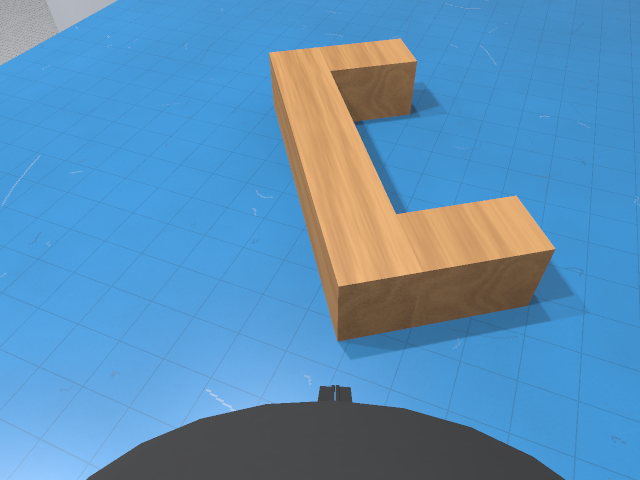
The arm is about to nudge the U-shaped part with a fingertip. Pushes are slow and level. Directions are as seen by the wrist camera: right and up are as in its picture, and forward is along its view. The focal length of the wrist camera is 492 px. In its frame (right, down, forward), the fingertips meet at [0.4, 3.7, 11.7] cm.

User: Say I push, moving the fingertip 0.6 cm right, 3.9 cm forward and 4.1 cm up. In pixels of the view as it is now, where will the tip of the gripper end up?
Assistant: [349, 226]

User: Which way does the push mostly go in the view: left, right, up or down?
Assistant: up

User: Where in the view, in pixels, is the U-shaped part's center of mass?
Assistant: [355, 159]

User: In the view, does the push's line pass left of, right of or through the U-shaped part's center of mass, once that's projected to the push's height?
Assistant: Through it

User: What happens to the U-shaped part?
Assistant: It slides along with almost no turn.
